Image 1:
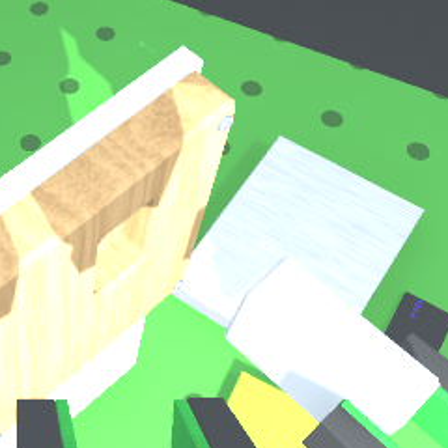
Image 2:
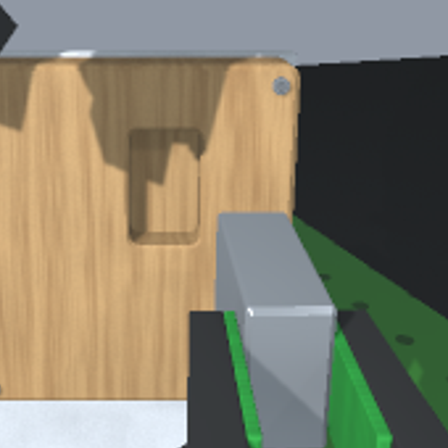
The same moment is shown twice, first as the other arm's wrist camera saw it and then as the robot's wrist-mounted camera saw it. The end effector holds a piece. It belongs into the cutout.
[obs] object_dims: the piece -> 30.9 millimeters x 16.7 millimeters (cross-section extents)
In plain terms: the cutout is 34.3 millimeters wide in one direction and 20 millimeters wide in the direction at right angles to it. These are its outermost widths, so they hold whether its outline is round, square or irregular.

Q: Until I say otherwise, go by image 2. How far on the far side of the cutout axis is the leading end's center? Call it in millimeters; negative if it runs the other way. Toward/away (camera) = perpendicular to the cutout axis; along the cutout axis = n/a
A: 13

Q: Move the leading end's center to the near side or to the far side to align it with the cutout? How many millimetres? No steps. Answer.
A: Near side, 13 mm

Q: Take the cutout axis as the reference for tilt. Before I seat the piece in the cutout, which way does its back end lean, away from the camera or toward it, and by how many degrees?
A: Away from the camera, by 2 degrees.

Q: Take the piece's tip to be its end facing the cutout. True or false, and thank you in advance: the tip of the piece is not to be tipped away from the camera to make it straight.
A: False

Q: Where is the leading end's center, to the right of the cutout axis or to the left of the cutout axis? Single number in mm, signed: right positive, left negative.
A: 18

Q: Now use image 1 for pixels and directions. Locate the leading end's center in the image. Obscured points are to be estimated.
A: [252, 296]

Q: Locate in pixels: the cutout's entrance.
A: [124, 250]

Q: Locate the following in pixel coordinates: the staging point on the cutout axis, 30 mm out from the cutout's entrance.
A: [207, 328]

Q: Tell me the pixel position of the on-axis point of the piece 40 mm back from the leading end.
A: [377, 404]

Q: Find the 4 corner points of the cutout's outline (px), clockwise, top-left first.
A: [100, 241], [157, 196], [145, 258], [95, 299]

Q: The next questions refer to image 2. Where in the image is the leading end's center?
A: [249, 268]

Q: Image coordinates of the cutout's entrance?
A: [164, 189]

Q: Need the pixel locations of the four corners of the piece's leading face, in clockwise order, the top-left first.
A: [221, 215], [281, 214], [275, 319], [218, 320]

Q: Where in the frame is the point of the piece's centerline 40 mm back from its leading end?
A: [281, 365]

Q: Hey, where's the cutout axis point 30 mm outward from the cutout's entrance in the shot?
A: [166, 231]

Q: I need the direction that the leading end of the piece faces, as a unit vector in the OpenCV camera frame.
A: [-0.04, -0.28, 0.96]

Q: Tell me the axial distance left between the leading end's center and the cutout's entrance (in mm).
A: 30 mm

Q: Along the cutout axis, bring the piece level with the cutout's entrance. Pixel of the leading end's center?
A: [235, 222]

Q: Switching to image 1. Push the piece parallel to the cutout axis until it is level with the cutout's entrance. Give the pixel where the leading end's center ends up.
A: [173, 226]
